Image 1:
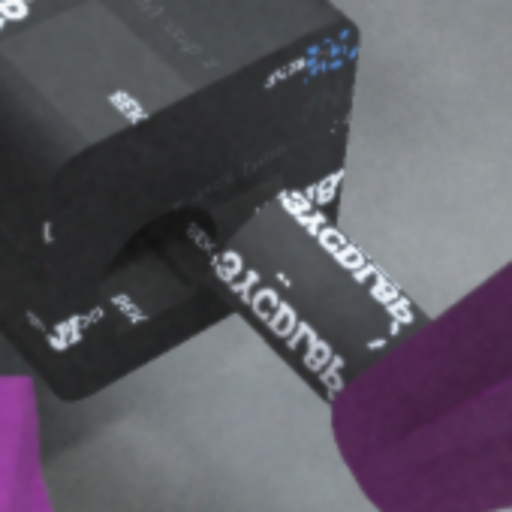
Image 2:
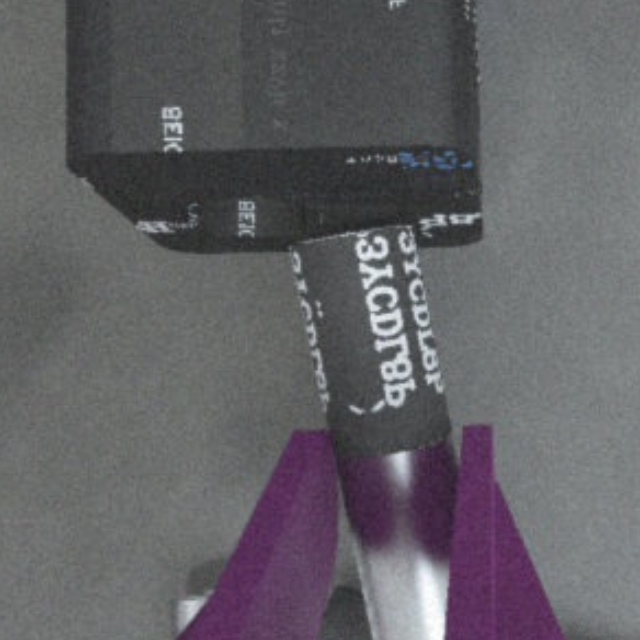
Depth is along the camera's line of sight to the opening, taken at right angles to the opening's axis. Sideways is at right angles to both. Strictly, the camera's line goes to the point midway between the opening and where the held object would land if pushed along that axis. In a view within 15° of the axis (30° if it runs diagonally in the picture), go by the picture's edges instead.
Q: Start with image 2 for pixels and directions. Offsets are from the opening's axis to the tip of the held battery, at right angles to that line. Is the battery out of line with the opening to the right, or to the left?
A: right

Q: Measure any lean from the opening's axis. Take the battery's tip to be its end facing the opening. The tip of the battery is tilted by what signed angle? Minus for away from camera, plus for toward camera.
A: +14.0°

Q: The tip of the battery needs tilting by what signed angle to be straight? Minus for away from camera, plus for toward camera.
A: -14.0°

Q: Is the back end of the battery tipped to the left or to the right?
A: right
